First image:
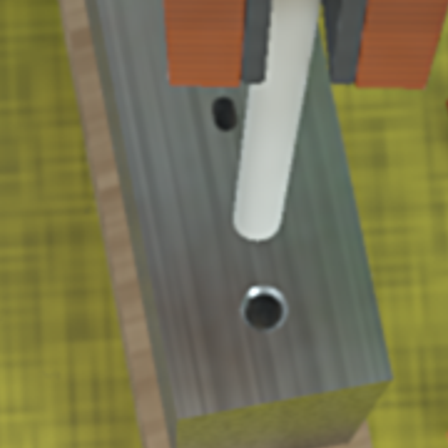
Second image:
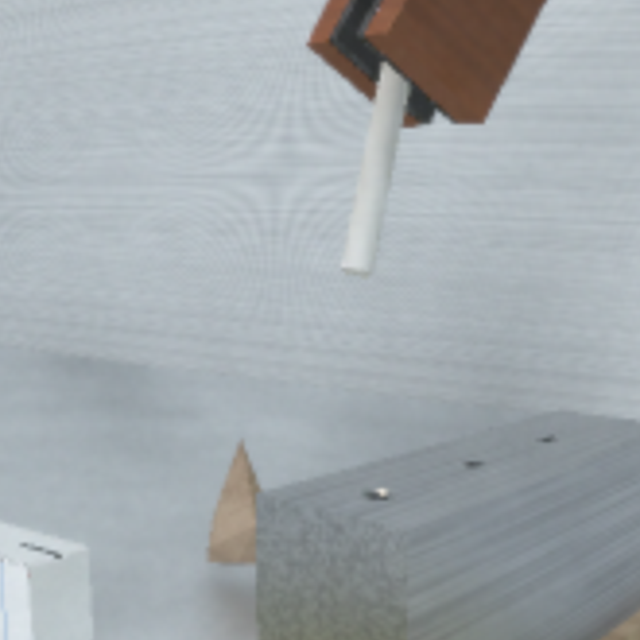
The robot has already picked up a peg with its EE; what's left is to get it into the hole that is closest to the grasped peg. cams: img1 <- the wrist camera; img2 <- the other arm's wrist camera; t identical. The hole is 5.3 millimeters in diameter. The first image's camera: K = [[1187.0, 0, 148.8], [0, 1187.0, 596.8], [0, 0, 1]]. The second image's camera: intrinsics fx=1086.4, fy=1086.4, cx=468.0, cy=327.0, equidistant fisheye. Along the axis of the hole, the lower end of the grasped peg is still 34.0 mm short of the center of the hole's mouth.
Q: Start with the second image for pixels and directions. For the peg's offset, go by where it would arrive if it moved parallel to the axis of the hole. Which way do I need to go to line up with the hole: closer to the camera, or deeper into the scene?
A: Closer to the camera.
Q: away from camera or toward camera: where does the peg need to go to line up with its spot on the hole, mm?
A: toward camera, 1.2 mm
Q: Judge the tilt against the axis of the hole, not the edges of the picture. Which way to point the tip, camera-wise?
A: Away from the camera.
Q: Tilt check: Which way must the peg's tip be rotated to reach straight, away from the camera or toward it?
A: The tip must be rotated 7° away from the camera.
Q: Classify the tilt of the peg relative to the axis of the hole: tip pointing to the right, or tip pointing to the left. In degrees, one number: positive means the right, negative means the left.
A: -9
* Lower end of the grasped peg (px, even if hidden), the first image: [256, 223]
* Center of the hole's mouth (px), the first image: [264, 309]
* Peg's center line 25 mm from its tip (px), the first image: [282, 50]
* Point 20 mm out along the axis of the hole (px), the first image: [278, 252]
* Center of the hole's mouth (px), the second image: [377, 494]
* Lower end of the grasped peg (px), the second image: [356, 274]
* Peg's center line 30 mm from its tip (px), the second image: [394, 85]
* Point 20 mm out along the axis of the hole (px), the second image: [380, 367]
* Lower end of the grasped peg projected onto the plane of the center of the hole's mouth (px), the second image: [351, 492]
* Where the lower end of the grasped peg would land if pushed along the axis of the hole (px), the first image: [237, 326]
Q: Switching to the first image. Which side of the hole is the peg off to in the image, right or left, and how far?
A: Left, 3.1 mm
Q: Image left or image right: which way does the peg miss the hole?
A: Image left
